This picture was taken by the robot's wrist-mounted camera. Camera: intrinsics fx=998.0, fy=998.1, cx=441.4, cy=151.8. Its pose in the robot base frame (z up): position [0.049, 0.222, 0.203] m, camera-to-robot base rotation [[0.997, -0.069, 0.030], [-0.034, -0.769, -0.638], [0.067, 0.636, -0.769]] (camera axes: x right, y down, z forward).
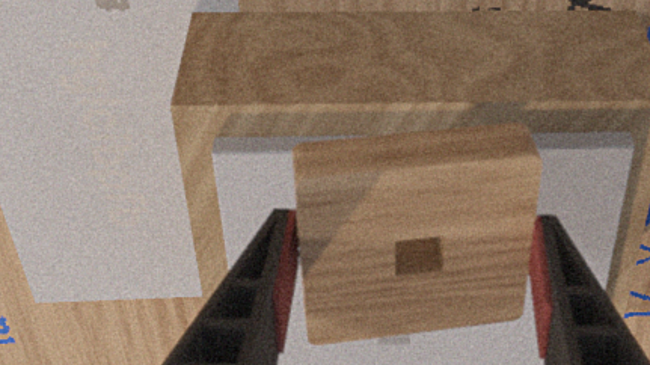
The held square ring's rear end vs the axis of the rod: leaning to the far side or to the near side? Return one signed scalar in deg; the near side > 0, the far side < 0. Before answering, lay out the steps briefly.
If it were straight, the held square ring would be seen about 43° from end-on
It's seen about 44° from end-on
Its rear end leans 44 - 43 = 1° to the far side, so its leading end points to the near side
Final answer: -1

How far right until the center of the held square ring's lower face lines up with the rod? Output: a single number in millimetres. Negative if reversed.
-4.2

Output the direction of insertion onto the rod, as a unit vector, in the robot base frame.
[0.00, 0.00, -1.00]

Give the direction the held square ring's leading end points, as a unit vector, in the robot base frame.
[-0.12, 0.00, -0.99]

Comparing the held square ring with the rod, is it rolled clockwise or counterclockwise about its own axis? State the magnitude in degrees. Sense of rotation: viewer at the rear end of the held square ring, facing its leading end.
0°

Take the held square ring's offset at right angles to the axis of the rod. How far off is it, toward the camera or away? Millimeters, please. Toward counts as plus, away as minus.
+35.3 mm

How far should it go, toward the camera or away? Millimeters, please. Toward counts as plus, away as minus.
-35.3 mm

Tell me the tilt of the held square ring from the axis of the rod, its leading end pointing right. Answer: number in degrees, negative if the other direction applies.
-7

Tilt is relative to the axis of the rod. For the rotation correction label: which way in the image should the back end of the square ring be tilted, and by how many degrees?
Left, 7°

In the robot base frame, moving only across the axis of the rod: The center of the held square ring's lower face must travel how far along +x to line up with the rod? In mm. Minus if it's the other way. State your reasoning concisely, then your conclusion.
Move right ≈ -4.2 mm, along [1.00, -0.03, 0.00]
Move to the far side ≈ 35.3 mm, along [-0.03, -1.00, 0.00]
x: -4.2 × 1.0 + 35.3 × -0.03 = -5.3 mm
Final answer: -5.3

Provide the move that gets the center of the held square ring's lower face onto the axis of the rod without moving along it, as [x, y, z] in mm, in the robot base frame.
[-5.1, -35.2, 0.0]

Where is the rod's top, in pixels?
x=394, y=334

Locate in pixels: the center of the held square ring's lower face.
x=410, y=219

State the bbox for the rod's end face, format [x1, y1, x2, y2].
[377, 322, 410, 345]

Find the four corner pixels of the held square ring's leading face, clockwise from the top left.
x=290, y=142, x=529, y=120, x=510, y=283, x=303, y=308

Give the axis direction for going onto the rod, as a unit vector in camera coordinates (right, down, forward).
[-0.07, -0.64, 0.77]

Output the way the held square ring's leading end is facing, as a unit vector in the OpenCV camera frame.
[-0.19, -0.63, 0.76]

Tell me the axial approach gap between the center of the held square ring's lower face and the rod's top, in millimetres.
3.6

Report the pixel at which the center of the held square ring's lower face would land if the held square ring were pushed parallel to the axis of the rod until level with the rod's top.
x=409, y=205
